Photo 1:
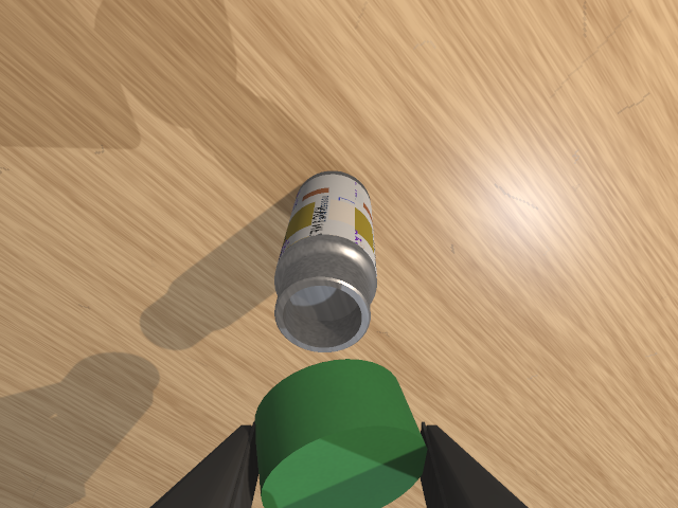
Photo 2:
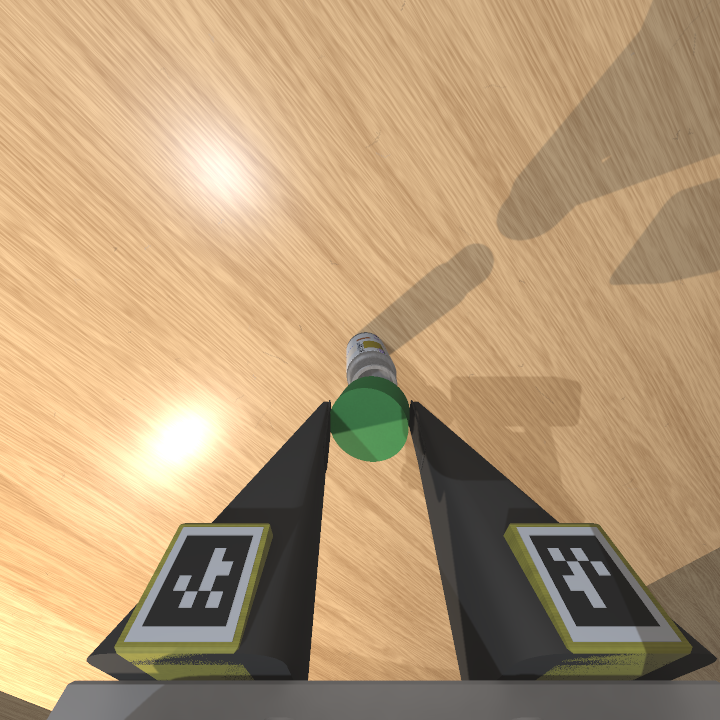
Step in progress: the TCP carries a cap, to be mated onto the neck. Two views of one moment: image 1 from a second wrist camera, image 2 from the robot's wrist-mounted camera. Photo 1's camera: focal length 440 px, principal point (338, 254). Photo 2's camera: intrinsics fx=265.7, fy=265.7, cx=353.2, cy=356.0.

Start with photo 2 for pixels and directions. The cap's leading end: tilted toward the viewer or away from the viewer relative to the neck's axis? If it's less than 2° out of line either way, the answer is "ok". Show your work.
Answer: Leading end at (373, 409)
10 mm back along its center line: (369, 420)
If it were straight, that would be at (376, 421)
The difference has a component of 2.7 px toward the viewer
At about 2.18 px/mm, that's 2.7 / 2.18 = 1.2 mm
Its back end leans asin(1.2 / 10) = 7° that way, so its leading end points away from the viewer
Answer: away
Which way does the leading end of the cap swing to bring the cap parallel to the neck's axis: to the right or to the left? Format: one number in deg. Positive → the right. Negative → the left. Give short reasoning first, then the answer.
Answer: Leading end at (373, 409)
10 mm back along its center line: (369, 420)
If it were straight, that would be at (376, 421)
The difference has a component of 6.0 px to the left
At about 2.49 px/mm, that's 6.0 / 2.49 = 2.4 mm
Its back end leans asin(2.4 / 10) = 14° that way, so its leading end points to the right
Answer: -14
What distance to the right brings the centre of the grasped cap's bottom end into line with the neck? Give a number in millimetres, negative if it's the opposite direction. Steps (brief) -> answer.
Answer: Leading end at (373, 409), neck at (374, 386)
Gap along the axis ≈ 28.1 mm
Pushed straight on, it lands at (368, 384)
Its miss has a component of 5.2 px to the left
Scale that way ≈ 1.86 px/mm
Offset = 5.2 / 1.86 = 2.8 mm
Answer: 2.8
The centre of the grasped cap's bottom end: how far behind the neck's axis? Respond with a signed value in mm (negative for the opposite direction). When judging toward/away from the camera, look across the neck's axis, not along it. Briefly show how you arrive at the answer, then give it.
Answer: Photo 2: leading end at (373, 409), neck at (374, 386)
Photo 1: leading end at (329, 410), neck at (322, 318)
Let g be the gap along the axis, d the offset away from photo 2's camera, and s the offset to the right in photo 2
s ≈ -2.8 mm
In photo 2 it looks 9.6 mm out along the axis: 0.42 g + 0.91 d + 0.02 s = 9.6
In photo 1 it looks 18.8 mm out along the axis: 0.63 g - 0.73 d + 0.24 s = 18.8
Solving: g = 28.1 mm, d = -2.4 mm
Answer: -2.4
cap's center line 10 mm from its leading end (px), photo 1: (341, 454)
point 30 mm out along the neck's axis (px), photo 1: (313, 412)
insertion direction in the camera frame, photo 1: [0.03, -0.51, 0.86]
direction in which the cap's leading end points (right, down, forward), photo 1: [-0.23, -0.55, 0.80]
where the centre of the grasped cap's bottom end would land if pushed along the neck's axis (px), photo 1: (334, 323)
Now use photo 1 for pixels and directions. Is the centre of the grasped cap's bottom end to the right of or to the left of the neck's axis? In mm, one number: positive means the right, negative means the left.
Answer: 3.3
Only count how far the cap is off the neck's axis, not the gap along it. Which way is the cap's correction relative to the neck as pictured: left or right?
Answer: Left
